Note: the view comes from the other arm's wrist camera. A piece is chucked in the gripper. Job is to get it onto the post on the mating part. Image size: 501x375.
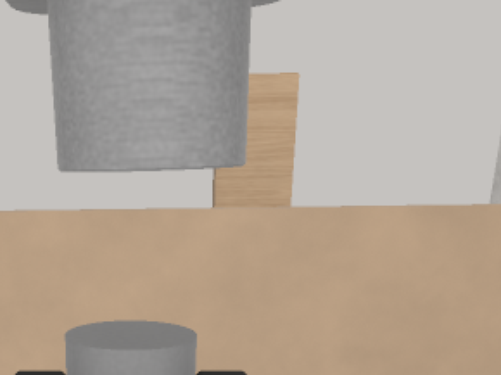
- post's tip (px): [130, 334]
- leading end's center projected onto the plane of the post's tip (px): [149, 331]
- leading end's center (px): [151, 168]
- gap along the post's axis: 21 mm

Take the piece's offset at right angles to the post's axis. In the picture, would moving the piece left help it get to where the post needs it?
Yes

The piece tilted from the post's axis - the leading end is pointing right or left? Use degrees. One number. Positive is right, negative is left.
2

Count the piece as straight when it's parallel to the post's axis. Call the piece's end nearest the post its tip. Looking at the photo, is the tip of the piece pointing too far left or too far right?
It's pointing too far right.

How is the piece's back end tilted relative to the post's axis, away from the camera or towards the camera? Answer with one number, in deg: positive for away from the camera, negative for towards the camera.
-2
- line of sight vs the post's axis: 77°
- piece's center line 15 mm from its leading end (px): [149, 36]
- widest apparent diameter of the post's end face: 132 px
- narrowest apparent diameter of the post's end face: 30 px
